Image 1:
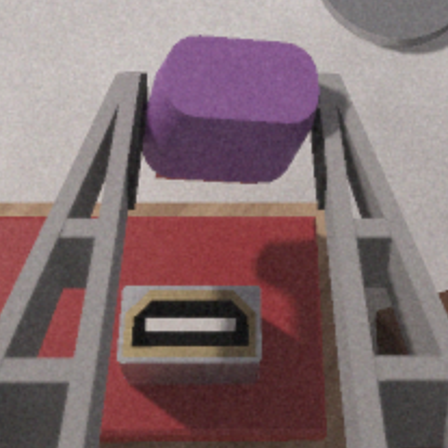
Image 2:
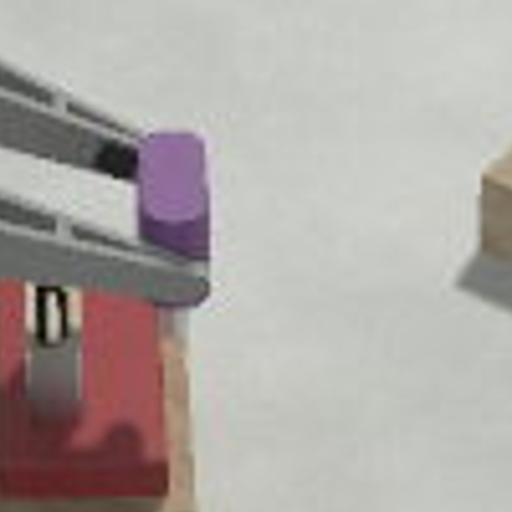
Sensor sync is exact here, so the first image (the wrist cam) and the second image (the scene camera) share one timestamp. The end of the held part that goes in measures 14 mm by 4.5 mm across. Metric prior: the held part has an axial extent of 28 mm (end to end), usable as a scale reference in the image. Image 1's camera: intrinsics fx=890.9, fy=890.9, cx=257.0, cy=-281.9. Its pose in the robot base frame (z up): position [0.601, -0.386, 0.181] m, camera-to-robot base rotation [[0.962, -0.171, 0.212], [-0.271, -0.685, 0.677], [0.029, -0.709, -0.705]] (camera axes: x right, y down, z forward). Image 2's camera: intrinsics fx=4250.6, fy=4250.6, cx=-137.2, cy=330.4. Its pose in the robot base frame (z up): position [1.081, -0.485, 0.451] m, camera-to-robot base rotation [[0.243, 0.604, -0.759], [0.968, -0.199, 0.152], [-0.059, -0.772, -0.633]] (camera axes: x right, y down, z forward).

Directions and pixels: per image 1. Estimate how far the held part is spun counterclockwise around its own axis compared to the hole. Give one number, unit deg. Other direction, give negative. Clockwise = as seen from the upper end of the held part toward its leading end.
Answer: 0.0
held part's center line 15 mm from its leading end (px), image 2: x=173, y=235
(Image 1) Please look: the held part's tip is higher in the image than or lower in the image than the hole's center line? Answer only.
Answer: higher
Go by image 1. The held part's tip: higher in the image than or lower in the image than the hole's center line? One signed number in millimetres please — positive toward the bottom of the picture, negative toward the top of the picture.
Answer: -17.9
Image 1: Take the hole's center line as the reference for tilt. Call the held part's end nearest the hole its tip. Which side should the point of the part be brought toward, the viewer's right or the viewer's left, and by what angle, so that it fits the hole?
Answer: The viewer's right, 9.4°
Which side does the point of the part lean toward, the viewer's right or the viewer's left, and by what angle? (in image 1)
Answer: The viewer's left, 9.4°
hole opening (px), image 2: x=53, y=314
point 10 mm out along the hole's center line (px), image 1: x=188, y=303
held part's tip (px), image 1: x=206, y=164
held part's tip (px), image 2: x=172, y=303
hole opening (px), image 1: x=190, y=323
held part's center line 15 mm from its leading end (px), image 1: x=224, y=121
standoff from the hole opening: 2.5 mm
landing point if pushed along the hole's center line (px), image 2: x=173, y=316
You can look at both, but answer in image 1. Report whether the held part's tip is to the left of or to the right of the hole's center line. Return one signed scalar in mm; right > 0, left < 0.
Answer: 1.2
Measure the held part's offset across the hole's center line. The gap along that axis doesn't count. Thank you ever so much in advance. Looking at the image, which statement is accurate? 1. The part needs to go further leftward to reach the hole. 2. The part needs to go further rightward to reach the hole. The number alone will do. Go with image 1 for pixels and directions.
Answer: 1
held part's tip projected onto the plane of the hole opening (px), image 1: x=206, y=170
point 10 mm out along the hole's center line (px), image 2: x=51, y=262
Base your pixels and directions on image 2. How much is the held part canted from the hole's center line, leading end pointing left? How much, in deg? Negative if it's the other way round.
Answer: 0.7
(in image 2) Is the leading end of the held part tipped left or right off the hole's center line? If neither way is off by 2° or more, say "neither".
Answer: neither
